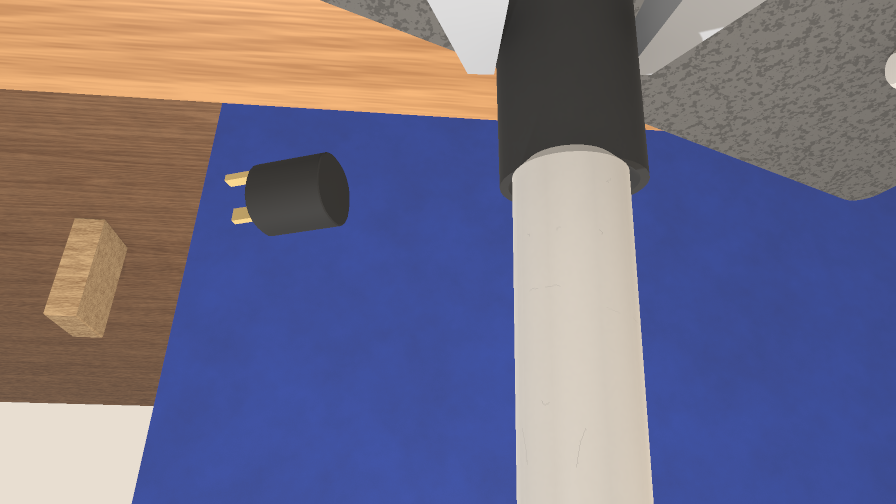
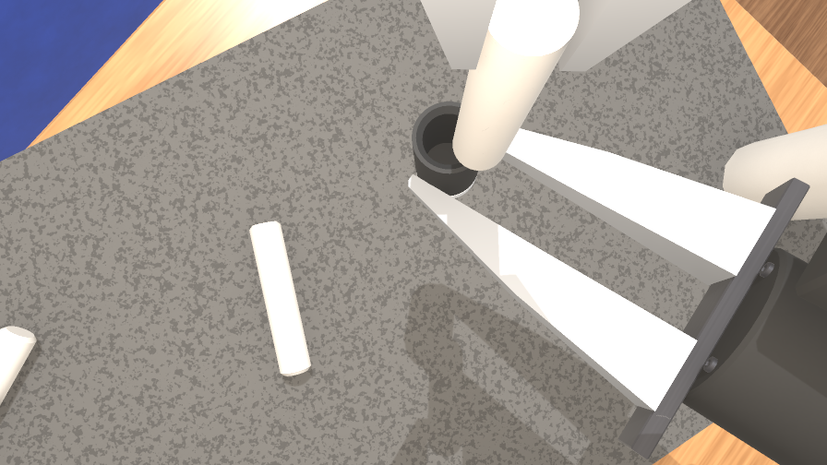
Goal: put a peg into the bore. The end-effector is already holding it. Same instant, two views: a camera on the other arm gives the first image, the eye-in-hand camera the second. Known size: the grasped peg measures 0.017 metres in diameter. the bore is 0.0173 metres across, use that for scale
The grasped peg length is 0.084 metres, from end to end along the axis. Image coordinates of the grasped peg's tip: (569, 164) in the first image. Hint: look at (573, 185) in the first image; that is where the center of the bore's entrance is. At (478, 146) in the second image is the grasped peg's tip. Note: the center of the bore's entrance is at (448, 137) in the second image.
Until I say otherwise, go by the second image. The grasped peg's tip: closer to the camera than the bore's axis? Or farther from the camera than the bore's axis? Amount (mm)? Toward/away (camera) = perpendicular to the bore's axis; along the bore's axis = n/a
Closer, 1.7 mm
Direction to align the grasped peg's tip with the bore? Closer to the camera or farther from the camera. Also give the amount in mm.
Farther, 1.7 mm
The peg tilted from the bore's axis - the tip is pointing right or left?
Left
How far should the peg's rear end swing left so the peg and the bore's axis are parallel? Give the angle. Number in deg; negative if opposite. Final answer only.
2
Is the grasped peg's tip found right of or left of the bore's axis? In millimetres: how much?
Right, 9.9 mm
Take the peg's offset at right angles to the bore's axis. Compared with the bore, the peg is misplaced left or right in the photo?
Right
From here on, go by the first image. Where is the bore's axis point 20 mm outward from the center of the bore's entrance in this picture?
(580, 305)
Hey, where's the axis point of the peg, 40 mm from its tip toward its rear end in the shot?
(581, 444)
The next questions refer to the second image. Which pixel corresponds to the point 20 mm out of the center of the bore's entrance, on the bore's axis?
(450, 115)
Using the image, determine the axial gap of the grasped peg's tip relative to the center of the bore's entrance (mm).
0.4 mm
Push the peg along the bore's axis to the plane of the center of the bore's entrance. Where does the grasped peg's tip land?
(478, 146)
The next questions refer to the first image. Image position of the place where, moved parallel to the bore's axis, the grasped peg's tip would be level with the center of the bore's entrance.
(569, 161)
